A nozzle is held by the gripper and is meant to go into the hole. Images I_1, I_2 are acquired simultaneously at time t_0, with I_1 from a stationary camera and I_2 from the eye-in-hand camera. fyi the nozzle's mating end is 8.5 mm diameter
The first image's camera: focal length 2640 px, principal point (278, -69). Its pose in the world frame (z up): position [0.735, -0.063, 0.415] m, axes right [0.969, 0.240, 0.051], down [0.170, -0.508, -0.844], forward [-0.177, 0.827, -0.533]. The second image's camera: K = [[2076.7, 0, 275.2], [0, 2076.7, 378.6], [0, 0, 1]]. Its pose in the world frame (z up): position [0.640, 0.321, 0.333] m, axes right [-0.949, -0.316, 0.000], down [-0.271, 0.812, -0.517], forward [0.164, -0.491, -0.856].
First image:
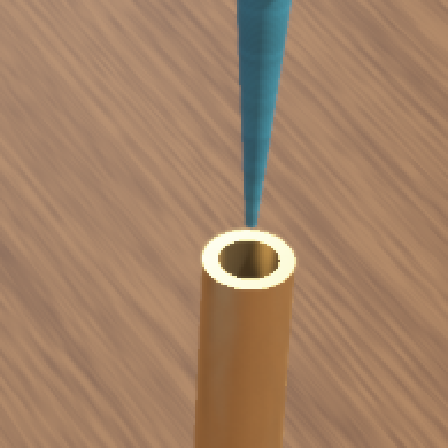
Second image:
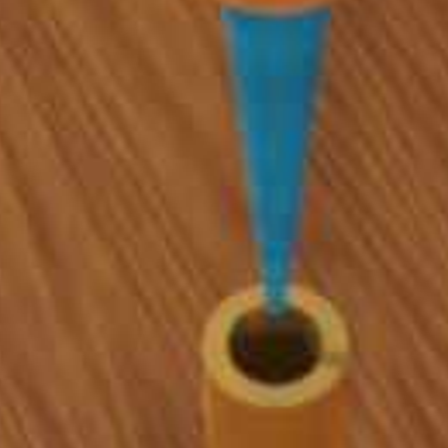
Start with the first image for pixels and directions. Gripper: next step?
It's lined up and straight, so push it straight in.
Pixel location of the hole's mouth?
(248, 259)
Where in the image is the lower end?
(251, 224)
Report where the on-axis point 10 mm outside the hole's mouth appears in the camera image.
(252, 204)
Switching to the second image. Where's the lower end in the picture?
(275, 305)
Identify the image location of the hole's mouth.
(275, 344)
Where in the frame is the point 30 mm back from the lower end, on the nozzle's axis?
(275, 88)
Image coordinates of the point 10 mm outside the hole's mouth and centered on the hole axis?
(275, 283)
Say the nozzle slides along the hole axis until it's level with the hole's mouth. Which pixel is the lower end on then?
(275, 344)
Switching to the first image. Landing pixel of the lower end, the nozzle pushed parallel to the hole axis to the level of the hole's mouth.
(248, 259)
